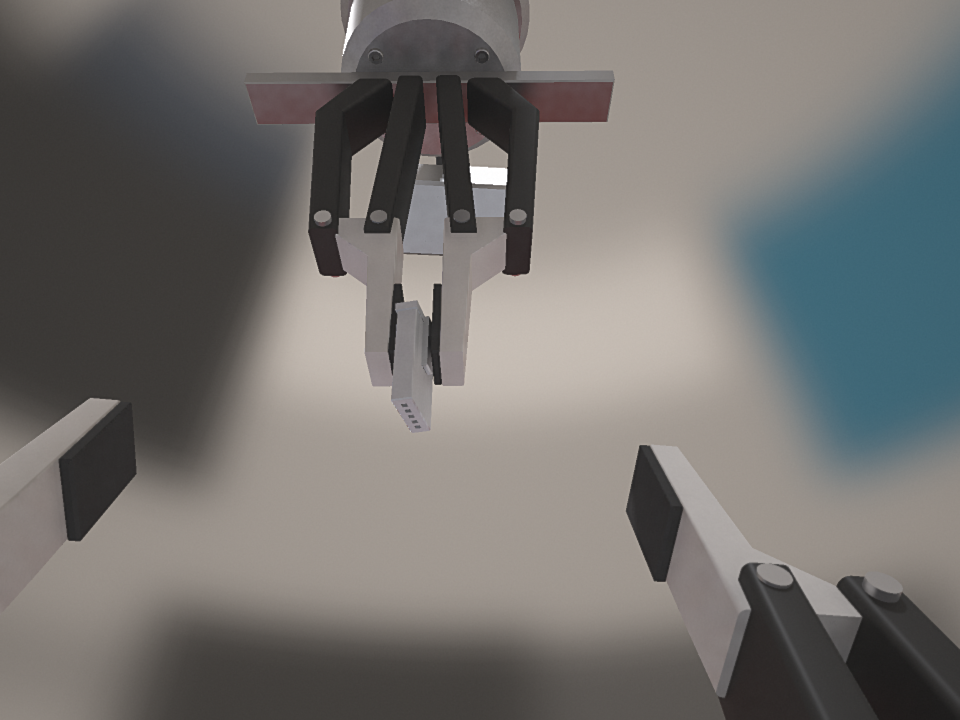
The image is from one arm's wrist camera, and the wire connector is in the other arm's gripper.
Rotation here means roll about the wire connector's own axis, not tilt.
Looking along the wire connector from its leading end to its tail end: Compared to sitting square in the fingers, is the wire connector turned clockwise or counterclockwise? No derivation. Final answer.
counterclockwise
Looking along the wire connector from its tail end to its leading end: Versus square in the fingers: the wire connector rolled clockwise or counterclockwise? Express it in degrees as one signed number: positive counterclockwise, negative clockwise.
-13
